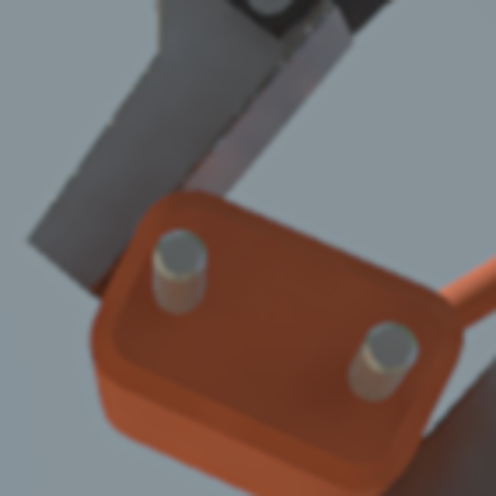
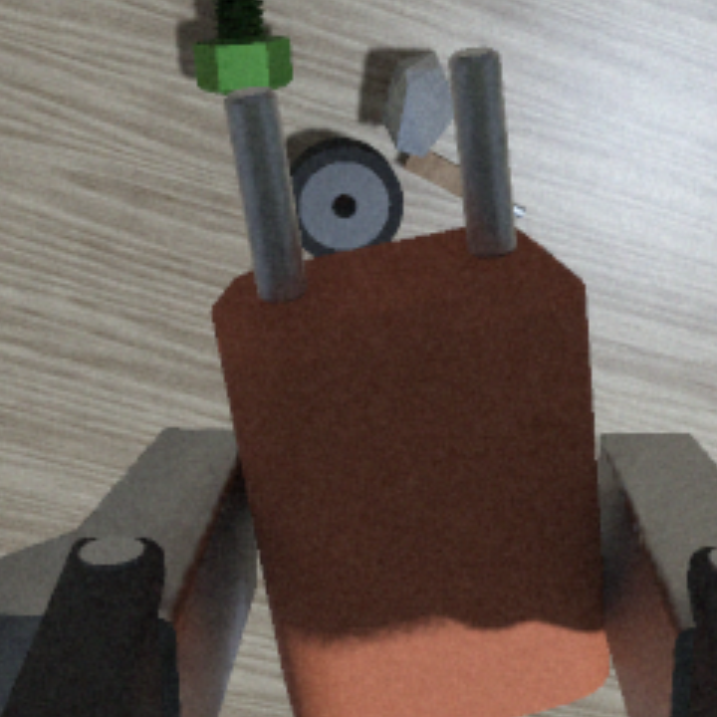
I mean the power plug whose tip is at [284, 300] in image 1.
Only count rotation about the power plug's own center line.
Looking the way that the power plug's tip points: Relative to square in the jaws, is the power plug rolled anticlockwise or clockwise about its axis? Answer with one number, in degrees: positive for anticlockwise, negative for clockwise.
-16
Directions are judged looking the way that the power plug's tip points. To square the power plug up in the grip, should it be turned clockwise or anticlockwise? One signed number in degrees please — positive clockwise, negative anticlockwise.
-16
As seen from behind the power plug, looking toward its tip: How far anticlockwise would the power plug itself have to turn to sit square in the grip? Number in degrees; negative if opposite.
+16
